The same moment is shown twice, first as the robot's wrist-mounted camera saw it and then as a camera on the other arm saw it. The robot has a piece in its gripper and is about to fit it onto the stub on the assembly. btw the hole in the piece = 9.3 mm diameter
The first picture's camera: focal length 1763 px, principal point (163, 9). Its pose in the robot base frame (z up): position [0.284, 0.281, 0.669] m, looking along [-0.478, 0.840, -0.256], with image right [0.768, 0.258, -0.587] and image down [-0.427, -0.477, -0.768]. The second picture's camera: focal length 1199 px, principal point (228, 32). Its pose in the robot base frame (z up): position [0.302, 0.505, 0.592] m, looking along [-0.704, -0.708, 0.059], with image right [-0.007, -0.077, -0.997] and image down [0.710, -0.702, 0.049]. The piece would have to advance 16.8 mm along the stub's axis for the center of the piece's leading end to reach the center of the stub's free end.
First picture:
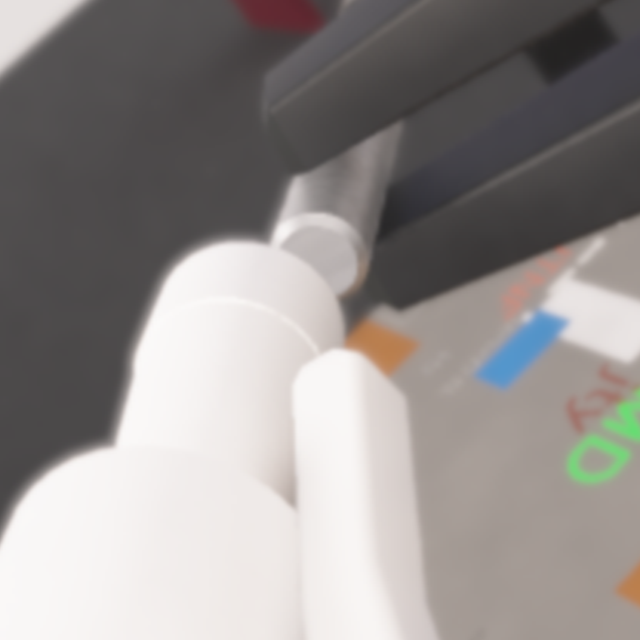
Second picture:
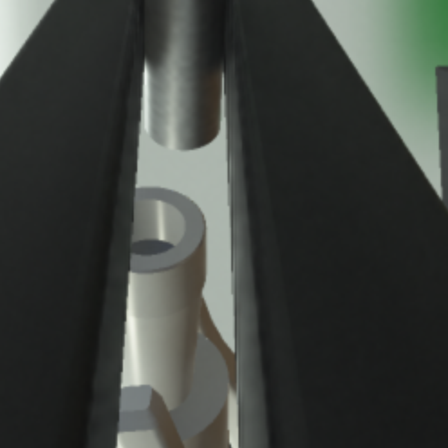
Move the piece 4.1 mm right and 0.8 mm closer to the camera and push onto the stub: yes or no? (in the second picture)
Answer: Yes. It's already straight, so go ahead.
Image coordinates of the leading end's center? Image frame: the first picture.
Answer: (251, 324)
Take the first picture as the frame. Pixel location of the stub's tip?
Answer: (317, 262)
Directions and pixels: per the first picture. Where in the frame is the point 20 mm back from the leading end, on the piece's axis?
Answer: (202, 481)
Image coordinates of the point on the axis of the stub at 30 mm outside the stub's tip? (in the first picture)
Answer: (257, 461)
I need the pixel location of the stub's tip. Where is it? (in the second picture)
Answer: (182, 129)
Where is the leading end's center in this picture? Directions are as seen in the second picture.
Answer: (148, 226)
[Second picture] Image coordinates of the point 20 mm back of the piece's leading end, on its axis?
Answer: (152, 330)
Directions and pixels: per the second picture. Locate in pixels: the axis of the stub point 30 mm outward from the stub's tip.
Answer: (180, 301)
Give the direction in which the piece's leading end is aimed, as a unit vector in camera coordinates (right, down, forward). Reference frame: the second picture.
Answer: [0.01, -0.79, -0.62]
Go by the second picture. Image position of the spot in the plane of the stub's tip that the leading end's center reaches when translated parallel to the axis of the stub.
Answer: (147, 125)
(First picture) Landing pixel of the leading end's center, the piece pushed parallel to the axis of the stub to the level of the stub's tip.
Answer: (285, 226)
